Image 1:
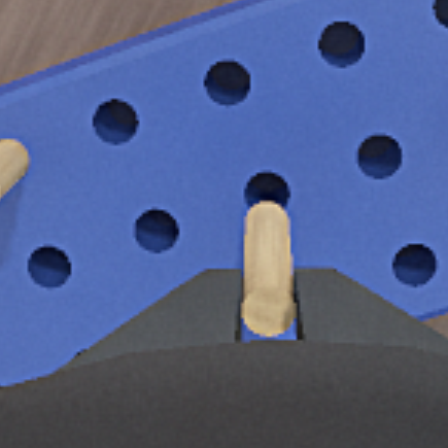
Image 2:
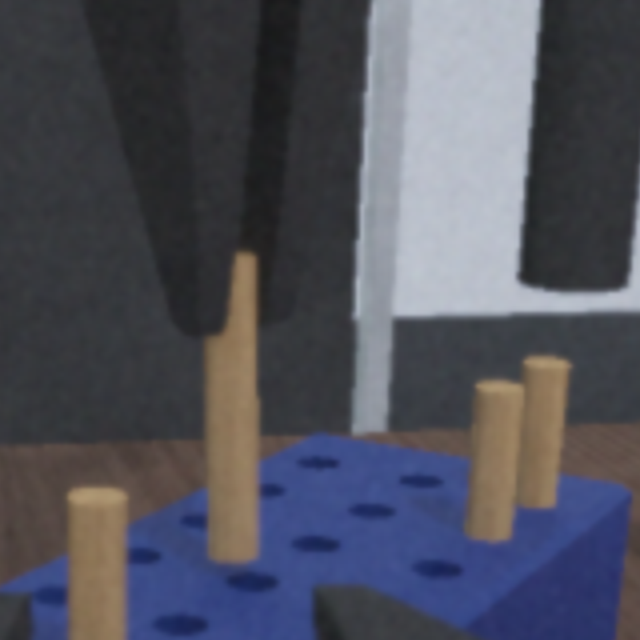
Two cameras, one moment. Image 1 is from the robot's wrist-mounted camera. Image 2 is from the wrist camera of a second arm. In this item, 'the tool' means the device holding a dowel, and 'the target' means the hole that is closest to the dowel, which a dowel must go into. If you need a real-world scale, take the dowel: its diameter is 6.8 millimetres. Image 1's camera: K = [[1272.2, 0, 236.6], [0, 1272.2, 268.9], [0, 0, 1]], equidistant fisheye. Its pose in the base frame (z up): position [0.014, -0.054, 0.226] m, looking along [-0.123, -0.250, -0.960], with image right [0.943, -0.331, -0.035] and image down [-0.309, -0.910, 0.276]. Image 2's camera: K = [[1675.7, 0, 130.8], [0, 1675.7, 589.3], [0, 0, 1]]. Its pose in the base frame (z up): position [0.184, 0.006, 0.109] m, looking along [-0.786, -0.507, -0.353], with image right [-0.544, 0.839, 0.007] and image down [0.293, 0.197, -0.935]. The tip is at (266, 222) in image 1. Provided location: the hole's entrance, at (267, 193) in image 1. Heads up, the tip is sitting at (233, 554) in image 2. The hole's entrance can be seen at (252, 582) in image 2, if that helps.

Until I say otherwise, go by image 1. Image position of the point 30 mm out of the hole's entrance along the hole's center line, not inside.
(264, 242)
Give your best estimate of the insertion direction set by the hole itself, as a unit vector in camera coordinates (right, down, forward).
[0.04, -0.28, 0.96]
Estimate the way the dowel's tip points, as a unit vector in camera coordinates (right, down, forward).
[0.02, -0.31, 0.95]
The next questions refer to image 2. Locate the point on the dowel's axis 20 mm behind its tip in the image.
(231, 411)
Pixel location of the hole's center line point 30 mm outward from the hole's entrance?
(259, 363)
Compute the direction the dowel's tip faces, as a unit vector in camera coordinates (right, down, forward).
[0.03, 0.94, 0.34]
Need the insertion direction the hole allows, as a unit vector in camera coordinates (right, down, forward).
[-0.01, 0.94, 0.35]
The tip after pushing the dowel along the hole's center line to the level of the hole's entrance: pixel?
(232, 573)
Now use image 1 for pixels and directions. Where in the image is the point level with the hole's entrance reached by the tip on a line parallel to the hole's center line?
(267, 218)
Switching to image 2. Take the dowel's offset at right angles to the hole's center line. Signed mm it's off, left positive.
3 mm
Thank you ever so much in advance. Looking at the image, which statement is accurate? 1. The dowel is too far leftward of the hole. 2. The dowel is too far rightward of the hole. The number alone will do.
1
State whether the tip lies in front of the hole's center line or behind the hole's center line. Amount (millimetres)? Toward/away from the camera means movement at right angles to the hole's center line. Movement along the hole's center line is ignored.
3 mm behind
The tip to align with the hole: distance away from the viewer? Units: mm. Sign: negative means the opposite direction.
-3
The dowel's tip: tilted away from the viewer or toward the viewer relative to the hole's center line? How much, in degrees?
1° toward
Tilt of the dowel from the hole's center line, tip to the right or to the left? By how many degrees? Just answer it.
2° right
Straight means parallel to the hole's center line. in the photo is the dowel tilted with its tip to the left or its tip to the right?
right
